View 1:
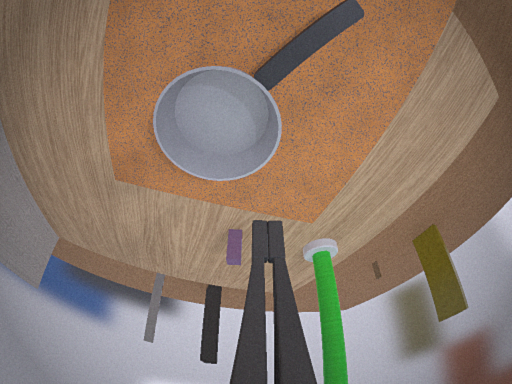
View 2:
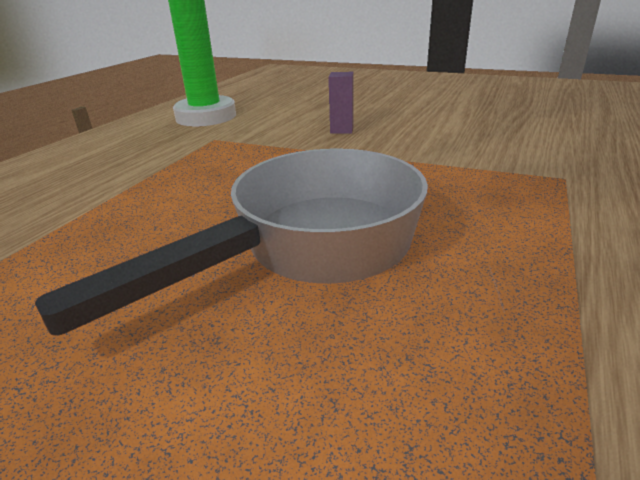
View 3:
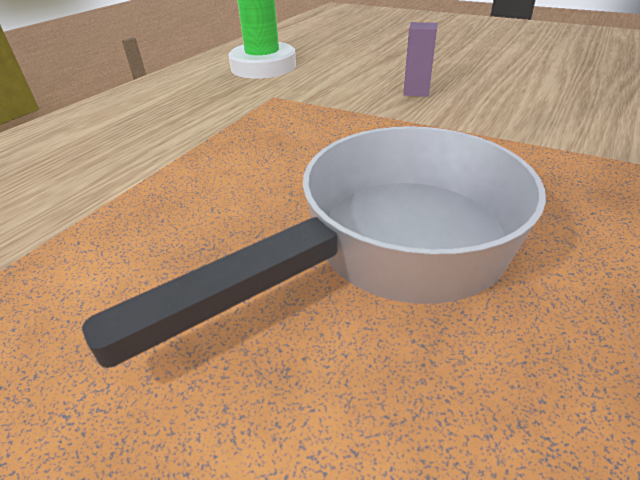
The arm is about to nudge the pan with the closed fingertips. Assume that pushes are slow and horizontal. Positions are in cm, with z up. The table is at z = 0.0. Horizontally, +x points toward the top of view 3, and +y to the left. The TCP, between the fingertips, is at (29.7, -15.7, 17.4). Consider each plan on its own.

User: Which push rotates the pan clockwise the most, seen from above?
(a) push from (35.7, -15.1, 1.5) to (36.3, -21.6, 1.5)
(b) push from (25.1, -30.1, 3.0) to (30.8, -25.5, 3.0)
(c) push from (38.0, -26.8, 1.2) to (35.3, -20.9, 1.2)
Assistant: (a)

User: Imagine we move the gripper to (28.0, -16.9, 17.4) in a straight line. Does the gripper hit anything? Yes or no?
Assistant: No

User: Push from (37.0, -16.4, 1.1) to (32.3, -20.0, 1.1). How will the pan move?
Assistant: It slides, and turns clockwise by about 15° (seen from above).

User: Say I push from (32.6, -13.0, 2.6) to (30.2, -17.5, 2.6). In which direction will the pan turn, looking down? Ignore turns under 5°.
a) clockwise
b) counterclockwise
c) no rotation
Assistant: c

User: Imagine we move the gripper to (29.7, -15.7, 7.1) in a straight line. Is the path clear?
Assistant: Yes

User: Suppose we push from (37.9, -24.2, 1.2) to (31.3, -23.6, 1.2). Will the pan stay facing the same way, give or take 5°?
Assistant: No.

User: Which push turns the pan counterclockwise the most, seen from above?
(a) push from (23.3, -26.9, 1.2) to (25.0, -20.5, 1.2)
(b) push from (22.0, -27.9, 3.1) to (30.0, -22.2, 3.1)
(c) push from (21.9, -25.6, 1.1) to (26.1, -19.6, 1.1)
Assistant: (b)
